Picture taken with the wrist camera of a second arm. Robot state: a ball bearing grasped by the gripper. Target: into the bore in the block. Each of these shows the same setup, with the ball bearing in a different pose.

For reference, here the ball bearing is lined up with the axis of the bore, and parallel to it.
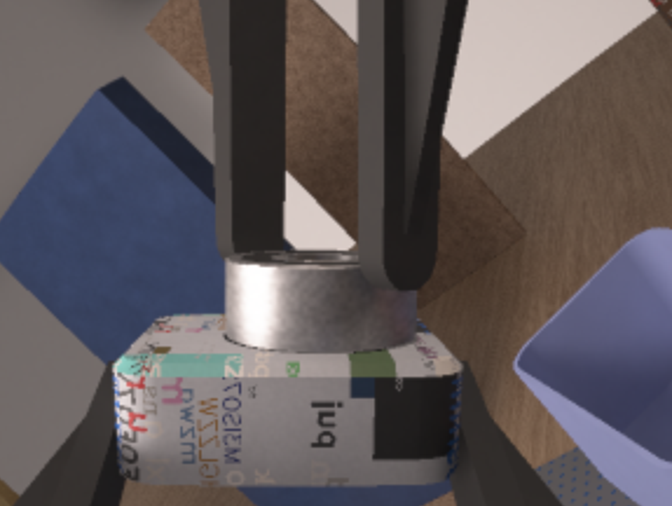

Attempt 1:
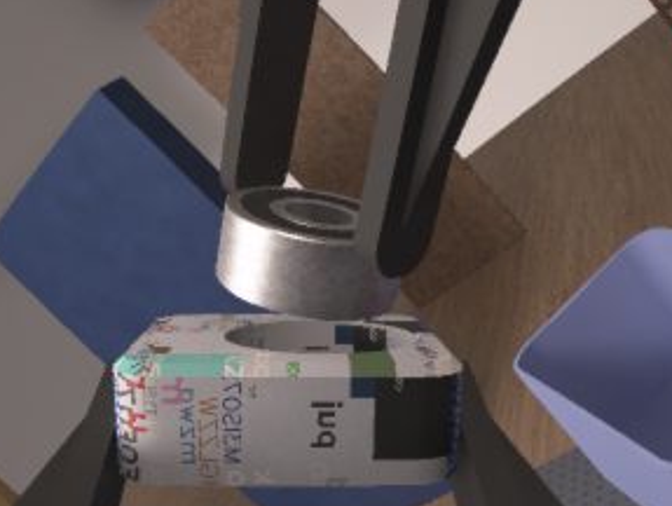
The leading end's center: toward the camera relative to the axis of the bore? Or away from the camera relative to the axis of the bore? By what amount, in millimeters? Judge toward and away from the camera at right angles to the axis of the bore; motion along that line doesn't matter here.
away, 6.4 mm

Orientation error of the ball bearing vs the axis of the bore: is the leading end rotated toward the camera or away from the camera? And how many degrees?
away, 14°
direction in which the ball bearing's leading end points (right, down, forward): [-0.16, 0.87, 0.47]

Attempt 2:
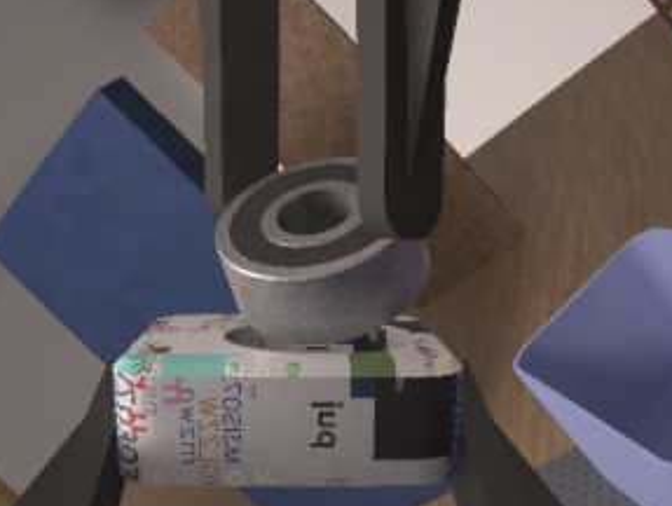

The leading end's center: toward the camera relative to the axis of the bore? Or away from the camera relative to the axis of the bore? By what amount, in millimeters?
toward, 3.7 mm

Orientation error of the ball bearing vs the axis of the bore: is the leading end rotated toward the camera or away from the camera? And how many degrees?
away, 32°
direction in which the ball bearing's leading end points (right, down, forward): [0.24, 0.67, 0.70]

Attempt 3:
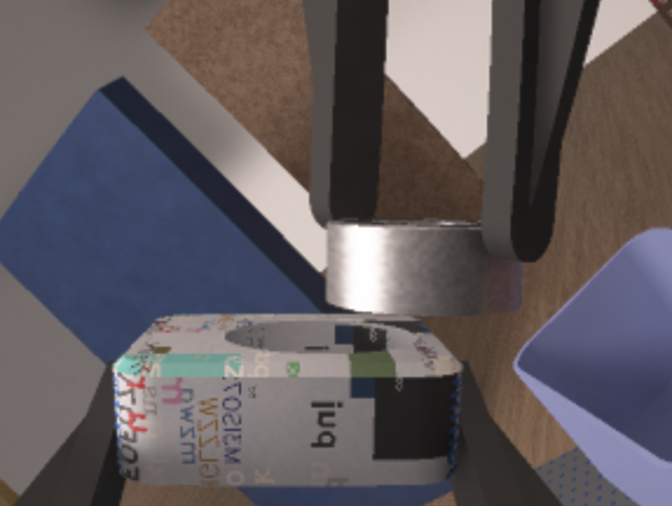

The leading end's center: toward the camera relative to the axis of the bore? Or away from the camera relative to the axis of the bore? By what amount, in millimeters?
toward, 2.4 mm

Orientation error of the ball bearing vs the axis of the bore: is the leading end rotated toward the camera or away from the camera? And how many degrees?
0°
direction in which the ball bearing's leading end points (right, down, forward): [0.00, 0.97, 0.25]

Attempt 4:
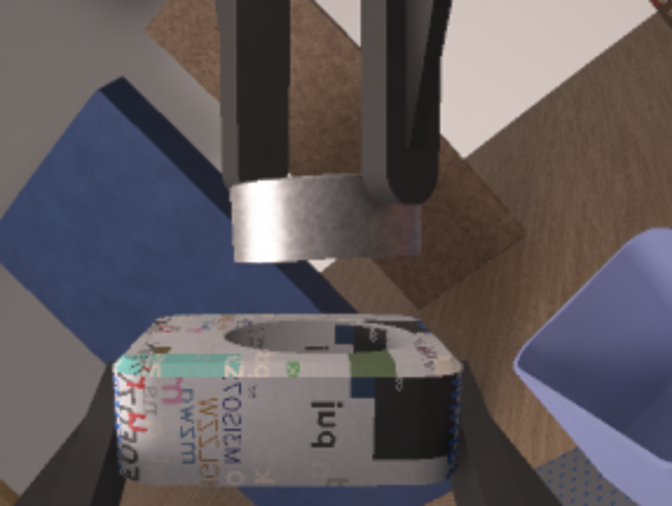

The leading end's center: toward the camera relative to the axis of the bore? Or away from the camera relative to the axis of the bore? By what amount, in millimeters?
away, 3.3 mm

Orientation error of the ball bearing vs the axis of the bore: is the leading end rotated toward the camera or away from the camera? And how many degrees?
toward, 4°
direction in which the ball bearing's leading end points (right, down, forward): [0.05, 0.98, 0.19]

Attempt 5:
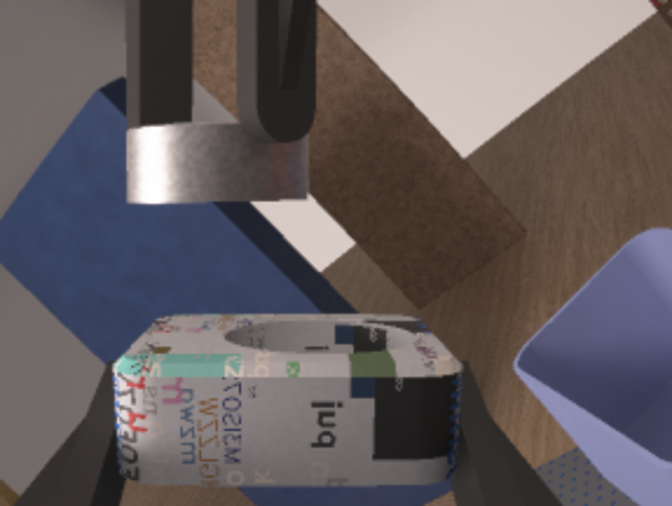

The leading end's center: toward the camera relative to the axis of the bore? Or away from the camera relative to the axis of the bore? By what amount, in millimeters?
away, 10.5 mm

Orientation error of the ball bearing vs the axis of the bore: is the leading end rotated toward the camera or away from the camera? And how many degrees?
0°
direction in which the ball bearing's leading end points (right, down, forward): [0.00, 0.97, 0.25]
